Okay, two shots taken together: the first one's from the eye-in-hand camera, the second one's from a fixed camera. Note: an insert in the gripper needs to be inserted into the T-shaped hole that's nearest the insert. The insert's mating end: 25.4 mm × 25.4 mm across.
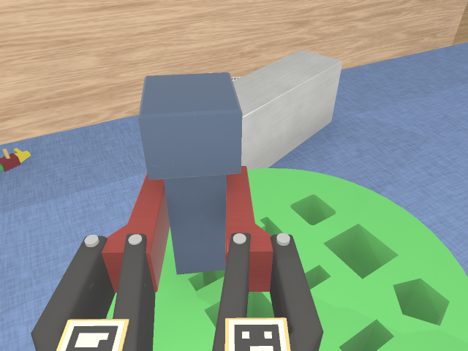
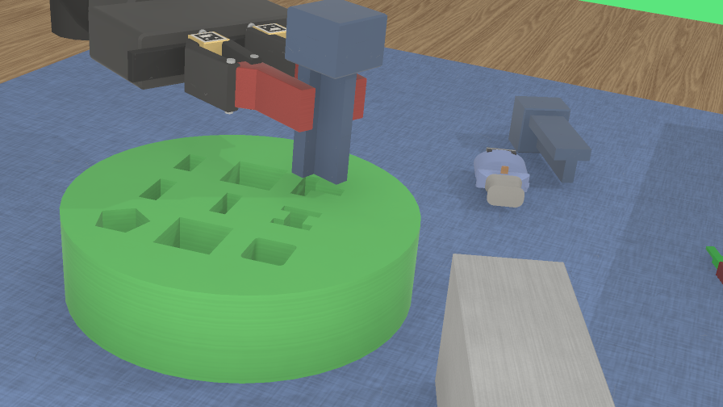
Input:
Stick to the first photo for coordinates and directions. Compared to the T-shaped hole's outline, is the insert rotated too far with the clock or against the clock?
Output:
with
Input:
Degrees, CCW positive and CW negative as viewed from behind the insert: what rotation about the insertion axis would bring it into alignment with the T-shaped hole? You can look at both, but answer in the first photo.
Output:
26°
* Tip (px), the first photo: (200, 252)
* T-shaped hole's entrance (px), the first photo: (205, 262)
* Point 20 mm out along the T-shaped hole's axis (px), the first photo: (203, 237)
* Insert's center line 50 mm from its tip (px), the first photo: (195, 177)
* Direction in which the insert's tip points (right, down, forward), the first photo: [0.00, 0.80, 0.60]
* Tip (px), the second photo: (324, 174)
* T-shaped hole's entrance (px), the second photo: (320, 188)
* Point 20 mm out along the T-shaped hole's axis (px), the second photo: (322, 154)
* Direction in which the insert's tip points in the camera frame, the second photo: [-0.09, 0.89, 0.45]
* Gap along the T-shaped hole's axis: 8 mm
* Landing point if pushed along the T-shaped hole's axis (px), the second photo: (323, 187)
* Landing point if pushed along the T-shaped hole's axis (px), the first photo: (201, 262)
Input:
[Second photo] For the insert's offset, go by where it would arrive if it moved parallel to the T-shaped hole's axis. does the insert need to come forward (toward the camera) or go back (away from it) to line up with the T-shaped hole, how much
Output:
forward, 1 mm
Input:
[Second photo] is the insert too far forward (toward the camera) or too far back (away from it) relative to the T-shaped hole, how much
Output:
too far back, 1 mm
